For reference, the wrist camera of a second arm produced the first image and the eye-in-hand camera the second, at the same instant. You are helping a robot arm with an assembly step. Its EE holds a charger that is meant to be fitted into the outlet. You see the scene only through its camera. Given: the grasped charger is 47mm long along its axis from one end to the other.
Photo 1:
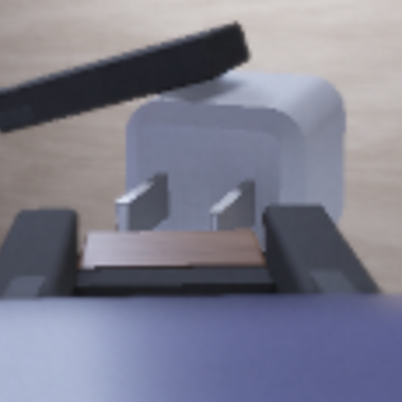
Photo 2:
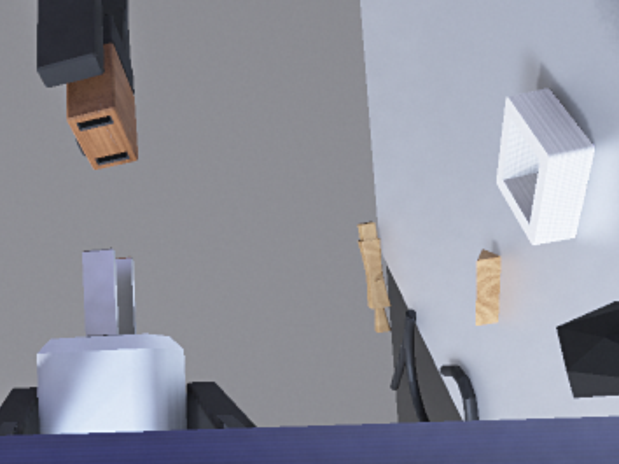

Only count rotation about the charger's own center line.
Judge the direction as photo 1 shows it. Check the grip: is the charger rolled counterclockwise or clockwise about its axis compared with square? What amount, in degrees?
clockwise, 18°
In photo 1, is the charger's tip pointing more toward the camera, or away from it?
toward
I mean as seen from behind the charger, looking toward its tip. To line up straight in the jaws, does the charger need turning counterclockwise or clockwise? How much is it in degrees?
clockwise, 18°
